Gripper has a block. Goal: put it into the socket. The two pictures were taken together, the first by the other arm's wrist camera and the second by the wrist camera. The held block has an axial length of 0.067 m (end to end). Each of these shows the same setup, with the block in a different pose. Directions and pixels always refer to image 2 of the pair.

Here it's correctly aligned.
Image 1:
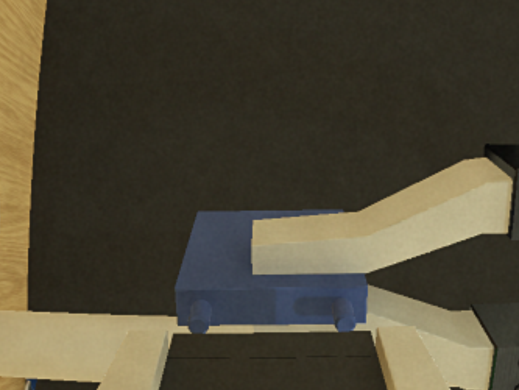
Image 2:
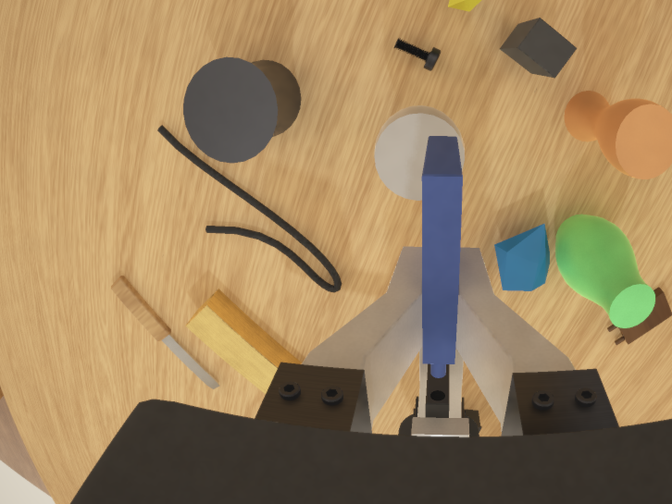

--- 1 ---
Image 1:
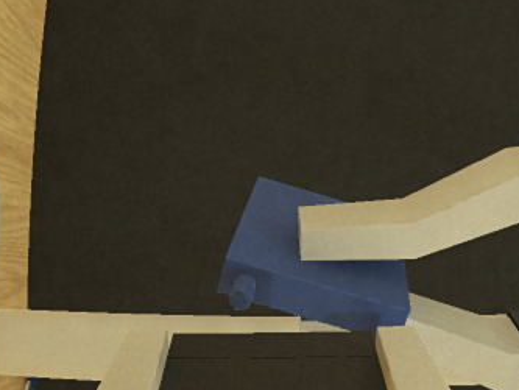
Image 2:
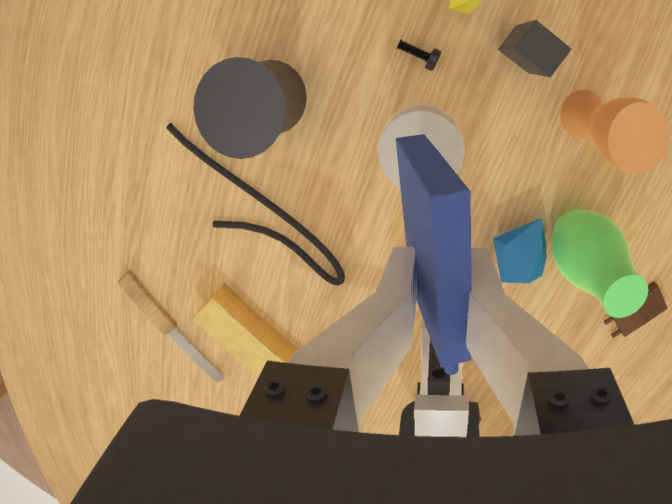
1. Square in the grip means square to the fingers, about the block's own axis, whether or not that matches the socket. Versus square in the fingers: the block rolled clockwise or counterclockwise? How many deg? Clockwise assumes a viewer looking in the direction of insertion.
counterclockwise, 16°
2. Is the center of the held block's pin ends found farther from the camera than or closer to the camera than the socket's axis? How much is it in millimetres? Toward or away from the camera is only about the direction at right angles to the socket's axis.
closer, 8 mm
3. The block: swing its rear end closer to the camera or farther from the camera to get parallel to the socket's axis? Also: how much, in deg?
farther, 7°
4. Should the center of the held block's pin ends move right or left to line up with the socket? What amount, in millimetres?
0 mm
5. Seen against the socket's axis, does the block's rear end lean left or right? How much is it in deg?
left, 3°
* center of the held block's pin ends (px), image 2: (438, 338)
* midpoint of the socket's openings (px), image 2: (439, 345)

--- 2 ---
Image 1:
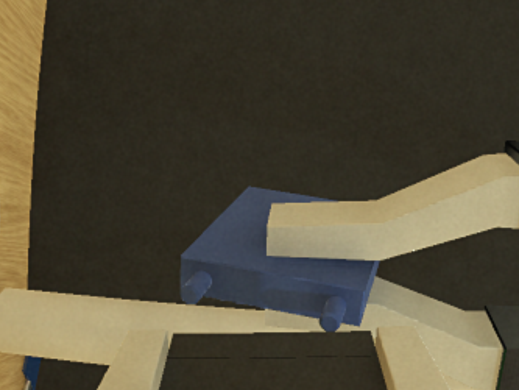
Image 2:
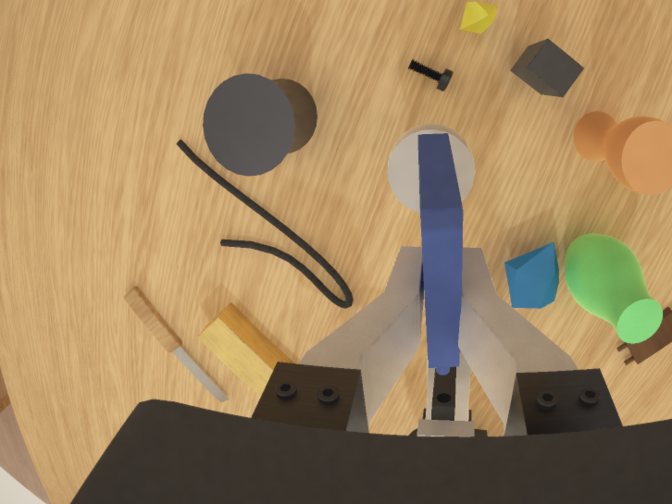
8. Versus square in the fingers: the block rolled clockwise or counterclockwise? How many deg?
counterclockwise, 4°
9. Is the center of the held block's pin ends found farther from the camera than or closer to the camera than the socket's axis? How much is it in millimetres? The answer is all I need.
farther, 3 mm
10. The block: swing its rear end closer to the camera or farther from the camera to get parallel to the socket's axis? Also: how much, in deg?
farther, 15°
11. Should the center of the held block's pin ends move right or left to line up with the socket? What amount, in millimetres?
right, 2 mm
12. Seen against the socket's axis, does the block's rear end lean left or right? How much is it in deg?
left, 1°
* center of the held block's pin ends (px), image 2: (440, 335)
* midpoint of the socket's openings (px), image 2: (445, 369)

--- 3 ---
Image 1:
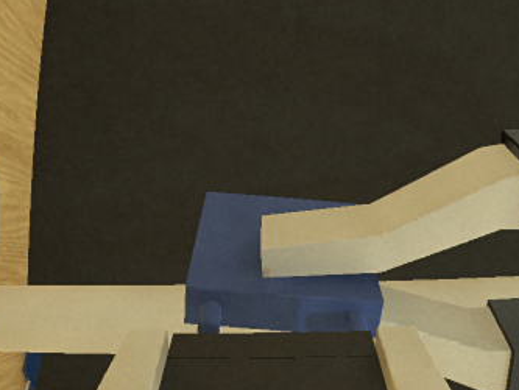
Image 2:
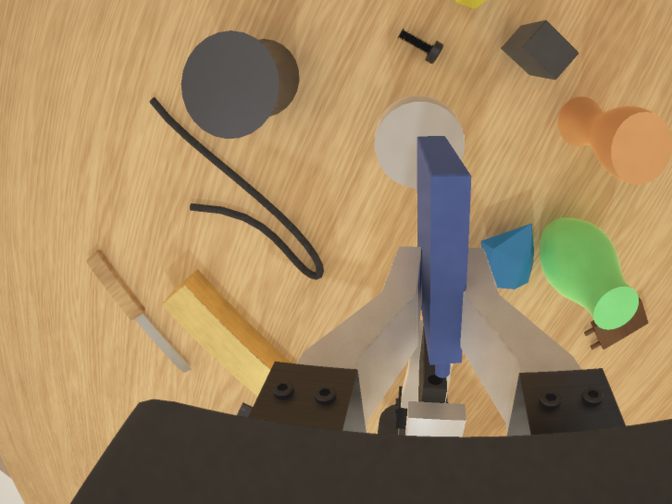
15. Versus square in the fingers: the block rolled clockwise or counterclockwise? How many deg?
counterclockwise, 8°
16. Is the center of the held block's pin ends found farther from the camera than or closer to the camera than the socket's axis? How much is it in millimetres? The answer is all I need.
closer, 2 mm
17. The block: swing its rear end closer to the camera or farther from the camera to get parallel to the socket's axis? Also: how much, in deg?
farther, 1°
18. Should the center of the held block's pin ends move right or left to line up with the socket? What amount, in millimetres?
0 mm
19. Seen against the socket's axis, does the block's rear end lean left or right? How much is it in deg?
left, 5°
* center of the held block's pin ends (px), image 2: (436, 343)
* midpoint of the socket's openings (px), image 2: (434, 349)

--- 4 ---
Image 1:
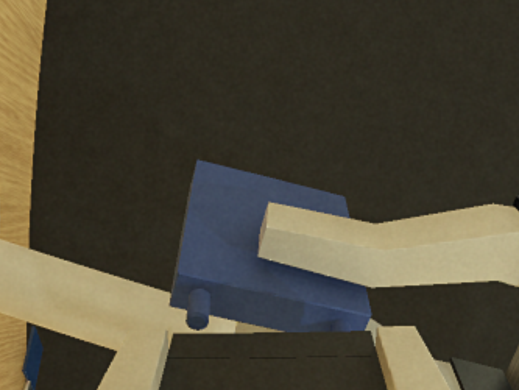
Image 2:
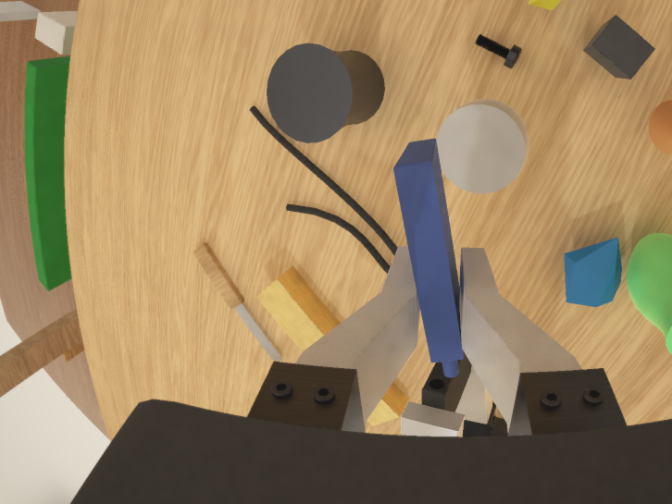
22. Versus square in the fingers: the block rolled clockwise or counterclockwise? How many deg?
0°
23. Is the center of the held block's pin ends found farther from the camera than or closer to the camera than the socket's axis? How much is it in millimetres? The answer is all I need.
0 mm
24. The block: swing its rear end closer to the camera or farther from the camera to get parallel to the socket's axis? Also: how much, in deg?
closer, 3°
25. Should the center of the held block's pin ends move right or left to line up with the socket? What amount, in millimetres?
0 mm
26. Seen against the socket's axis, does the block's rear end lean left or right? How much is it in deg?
left, 10°
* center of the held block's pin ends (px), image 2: (451, 345)
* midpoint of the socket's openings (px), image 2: (451, 354)

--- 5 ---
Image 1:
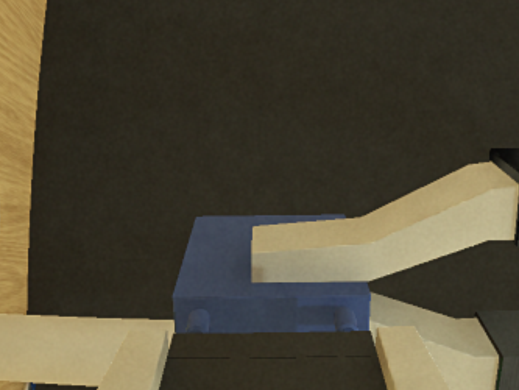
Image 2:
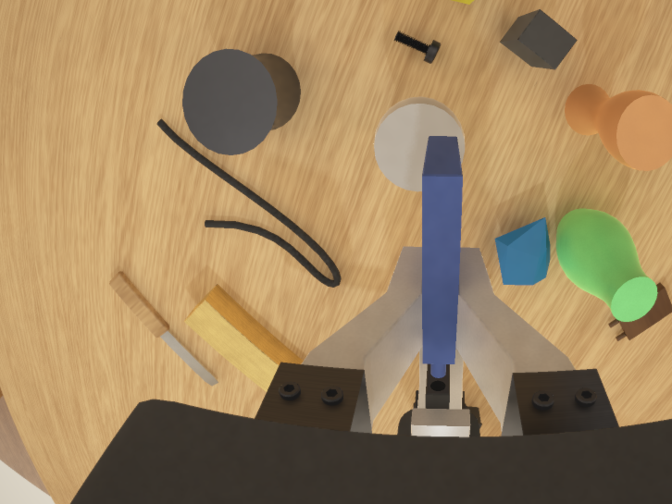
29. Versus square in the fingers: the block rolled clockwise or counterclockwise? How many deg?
0°
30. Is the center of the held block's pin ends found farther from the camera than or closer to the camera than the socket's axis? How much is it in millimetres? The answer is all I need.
0 mm
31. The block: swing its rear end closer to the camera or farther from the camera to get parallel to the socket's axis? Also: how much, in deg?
0°
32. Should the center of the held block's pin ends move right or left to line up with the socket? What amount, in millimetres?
0 mm
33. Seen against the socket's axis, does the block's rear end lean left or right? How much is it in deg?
0°
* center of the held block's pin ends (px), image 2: (439, 343)
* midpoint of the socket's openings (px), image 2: (438, 354)
